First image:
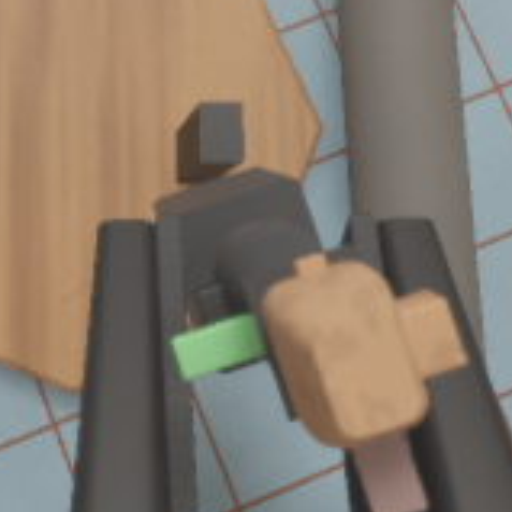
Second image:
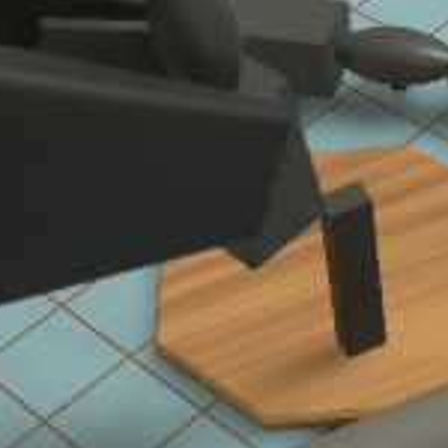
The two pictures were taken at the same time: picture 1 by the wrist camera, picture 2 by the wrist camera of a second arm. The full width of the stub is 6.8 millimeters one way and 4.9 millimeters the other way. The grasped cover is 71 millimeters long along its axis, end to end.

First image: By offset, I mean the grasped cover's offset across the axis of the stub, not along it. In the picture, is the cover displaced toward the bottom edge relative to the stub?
Yes
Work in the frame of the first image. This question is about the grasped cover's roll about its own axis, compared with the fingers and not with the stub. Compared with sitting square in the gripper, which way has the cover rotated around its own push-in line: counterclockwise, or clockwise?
It has rotated counterclockwise, by 18 degrees.
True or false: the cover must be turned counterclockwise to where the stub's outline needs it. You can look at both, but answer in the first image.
False
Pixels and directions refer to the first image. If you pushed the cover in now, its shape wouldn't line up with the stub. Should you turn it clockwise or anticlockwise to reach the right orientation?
Turn it clockwise.
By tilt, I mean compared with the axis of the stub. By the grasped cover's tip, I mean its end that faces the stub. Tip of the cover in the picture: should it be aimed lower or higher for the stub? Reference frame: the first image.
lower
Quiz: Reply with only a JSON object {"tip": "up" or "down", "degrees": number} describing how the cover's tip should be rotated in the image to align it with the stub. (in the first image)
{"tip": "down", "degrees": 7}
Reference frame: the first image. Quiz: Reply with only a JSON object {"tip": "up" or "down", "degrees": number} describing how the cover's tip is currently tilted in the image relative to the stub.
{"tip": "up", "degrees": 7}
